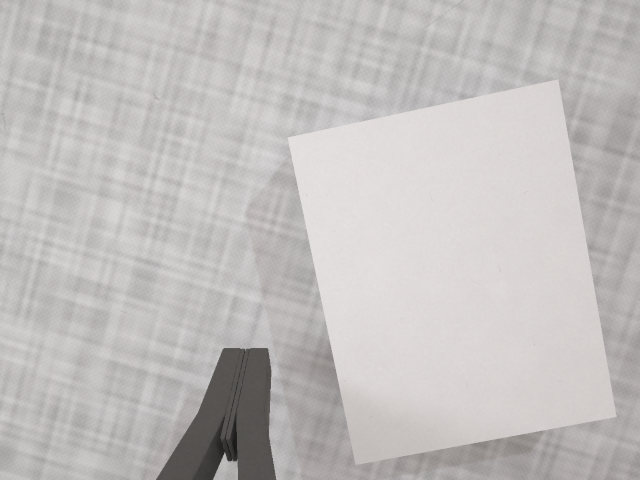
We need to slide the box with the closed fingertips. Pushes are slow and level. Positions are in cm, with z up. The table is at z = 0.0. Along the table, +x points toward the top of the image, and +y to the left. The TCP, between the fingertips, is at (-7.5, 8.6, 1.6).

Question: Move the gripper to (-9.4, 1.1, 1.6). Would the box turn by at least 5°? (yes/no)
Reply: yes

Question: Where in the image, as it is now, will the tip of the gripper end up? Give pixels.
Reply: (463, 416)

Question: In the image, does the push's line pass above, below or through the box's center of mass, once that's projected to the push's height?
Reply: Below it
